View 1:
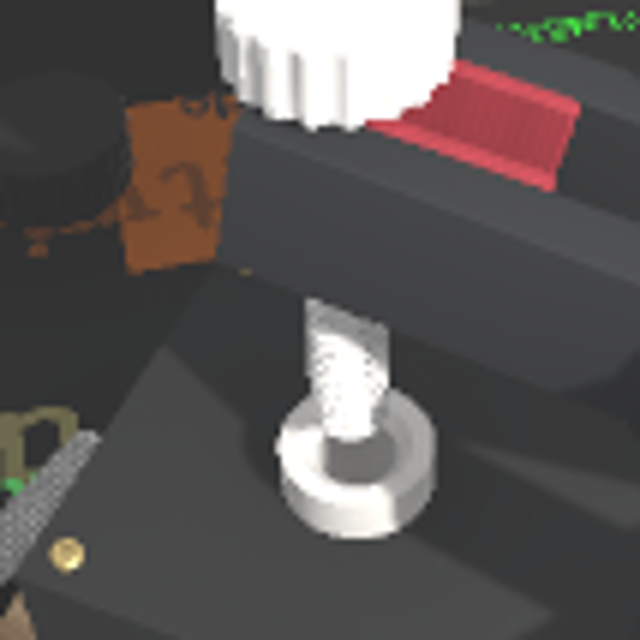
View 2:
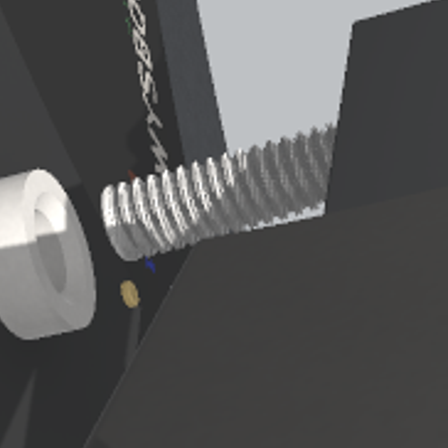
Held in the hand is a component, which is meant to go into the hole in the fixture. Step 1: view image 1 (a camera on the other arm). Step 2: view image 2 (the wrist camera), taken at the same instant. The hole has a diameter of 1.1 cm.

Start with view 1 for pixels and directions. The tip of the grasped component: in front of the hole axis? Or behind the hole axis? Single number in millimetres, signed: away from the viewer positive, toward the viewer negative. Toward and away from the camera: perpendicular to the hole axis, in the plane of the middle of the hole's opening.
-1
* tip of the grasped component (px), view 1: (350, 411)
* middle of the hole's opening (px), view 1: (356, 443)
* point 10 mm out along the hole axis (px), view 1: (354, 394)
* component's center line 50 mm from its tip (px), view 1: (338, 105)
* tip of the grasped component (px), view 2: (116, 224)
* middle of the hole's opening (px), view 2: (60, 248)
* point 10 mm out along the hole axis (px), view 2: (134, 230)
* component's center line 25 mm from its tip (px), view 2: (311, 169)
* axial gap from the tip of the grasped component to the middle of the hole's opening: 8 mm
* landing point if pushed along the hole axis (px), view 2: (55, 239)
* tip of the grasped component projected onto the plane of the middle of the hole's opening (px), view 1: (352, 451)
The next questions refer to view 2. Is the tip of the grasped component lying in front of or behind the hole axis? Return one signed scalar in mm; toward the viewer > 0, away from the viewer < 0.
1
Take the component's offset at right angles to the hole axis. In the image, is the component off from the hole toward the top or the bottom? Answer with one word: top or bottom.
top
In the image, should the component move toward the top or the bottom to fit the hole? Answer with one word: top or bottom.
bottom
